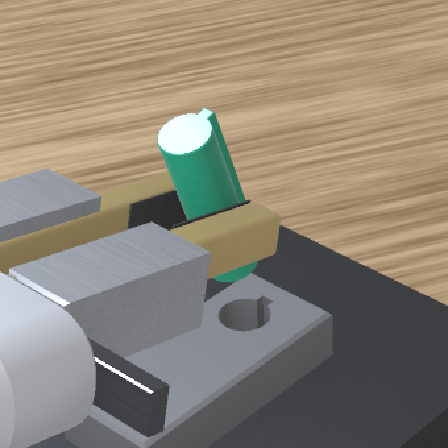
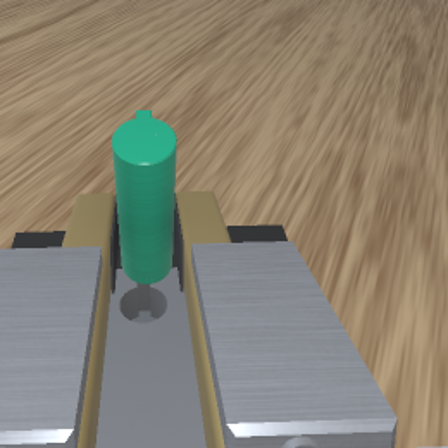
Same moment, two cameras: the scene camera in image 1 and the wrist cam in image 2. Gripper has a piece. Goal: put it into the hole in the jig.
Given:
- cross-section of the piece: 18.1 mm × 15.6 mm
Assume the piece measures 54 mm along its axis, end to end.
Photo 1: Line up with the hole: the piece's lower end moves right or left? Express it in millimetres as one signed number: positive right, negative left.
2.8
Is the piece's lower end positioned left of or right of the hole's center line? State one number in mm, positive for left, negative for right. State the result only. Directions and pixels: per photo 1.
2.8
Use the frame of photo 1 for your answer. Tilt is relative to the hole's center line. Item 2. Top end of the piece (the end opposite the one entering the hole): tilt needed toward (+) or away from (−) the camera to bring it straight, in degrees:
-13°
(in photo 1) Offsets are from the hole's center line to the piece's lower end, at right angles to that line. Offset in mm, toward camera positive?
5.4 mm
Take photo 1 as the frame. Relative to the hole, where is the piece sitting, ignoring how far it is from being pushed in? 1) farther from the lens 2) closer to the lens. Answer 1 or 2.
2
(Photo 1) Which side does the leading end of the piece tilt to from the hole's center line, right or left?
Right
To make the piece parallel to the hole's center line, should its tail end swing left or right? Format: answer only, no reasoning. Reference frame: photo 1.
Right
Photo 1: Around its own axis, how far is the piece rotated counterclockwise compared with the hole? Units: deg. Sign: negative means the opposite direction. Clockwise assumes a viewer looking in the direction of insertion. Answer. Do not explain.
0
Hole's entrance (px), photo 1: [244, 314]
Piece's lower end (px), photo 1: [232, 262]
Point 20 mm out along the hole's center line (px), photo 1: [242, 260]
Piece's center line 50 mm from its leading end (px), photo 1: [189, 145]
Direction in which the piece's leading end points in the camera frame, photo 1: [0.20, 0.69, 0.70]
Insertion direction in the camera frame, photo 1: [0.02, 0.85, 0.52]
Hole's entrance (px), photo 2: [143, 304]
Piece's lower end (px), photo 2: [147, 261]
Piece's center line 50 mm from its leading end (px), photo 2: [144, 151]
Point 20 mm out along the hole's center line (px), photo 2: [141, 257]
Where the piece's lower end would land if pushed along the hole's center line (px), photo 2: [149, 317]
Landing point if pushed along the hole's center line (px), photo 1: [235, 326]
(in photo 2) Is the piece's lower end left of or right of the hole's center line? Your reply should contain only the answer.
Right
